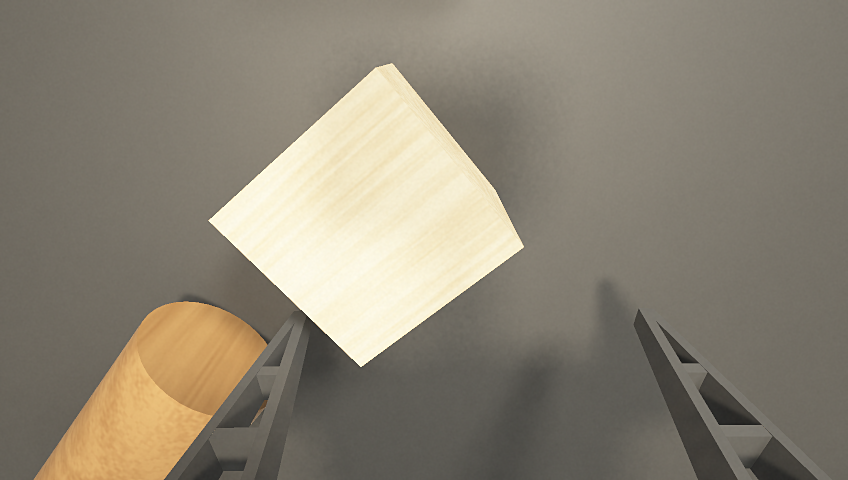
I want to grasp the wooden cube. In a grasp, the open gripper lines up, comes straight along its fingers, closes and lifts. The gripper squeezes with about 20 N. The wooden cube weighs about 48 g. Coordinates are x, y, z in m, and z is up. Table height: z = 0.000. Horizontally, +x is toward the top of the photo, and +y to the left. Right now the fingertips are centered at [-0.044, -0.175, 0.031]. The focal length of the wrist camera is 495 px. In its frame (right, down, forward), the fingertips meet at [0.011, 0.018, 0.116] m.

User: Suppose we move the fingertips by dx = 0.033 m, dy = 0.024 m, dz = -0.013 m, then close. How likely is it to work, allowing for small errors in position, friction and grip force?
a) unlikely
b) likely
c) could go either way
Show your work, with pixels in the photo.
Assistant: Open fingertips: [208, 167] and [532, 163]
Their height above the table: 0.018 m
Way in: clear.
The fingers overlap it by 0.026 m from their tips.
Width at the pads: 0.060 m
Once gripped, the pads press on it head-on.
Weight: about 48 g
Center of mass: [377, 202]
The pads can hold that.
Answer: b
